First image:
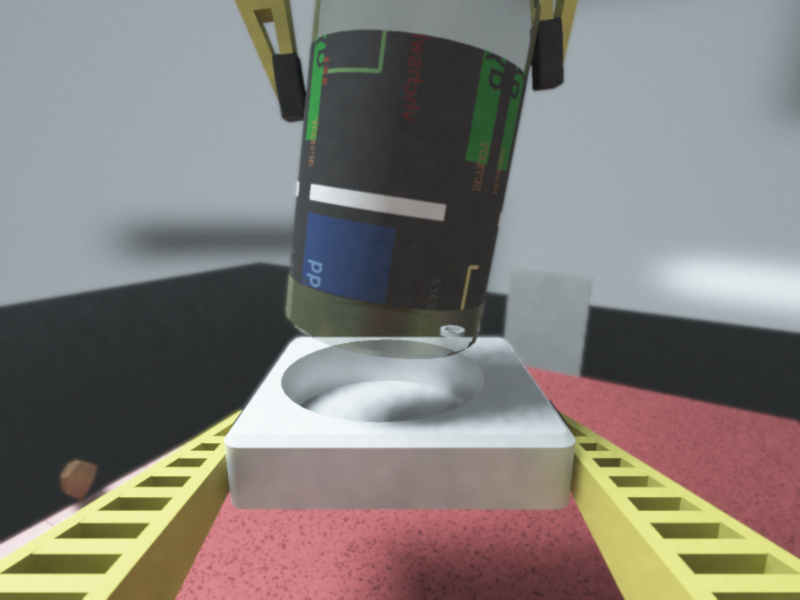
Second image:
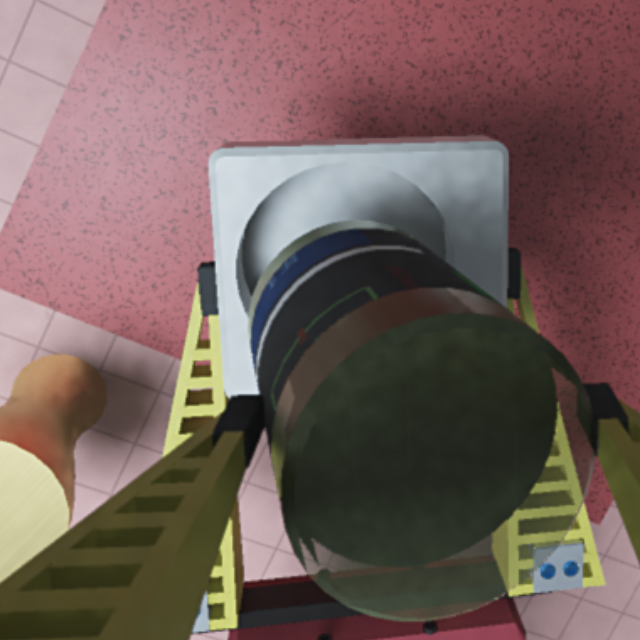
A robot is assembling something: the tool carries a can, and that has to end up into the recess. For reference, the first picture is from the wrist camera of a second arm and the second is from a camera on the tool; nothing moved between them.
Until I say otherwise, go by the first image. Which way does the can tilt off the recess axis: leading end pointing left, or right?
left
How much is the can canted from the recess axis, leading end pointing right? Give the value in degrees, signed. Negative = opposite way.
-8
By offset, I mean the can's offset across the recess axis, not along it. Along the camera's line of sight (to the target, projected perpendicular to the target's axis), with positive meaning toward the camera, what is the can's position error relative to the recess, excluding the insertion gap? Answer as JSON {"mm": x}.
{"mm": 8.6}
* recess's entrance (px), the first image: [383, 372]
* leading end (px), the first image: [381, 325]
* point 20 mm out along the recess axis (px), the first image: [382, 313]
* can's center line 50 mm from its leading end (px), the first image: [407, 151]
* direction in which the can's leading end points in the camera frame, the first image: [-0.15, 0.96, 0.23]
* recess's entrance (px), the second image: [347, 270]
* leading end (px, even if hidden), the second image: [351, 318]
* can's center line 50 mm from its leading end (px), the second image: [396, 389]
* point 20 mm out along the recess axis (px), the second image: [350, 290]
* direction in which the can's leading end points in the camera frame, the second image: [-0.30, -0.18, 0.94]
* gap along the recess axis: 18.5 mm
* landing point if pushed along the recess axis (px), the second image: [349, 298]
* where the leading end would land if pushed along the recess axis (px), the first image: [382, 383]
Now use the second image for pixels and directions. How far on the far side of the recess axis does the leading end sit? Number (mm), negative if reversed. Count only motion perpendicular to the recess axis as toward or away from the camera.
+8.6
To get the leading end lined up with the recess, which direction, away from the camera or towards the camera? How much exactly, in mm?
towards, 8.6 mm
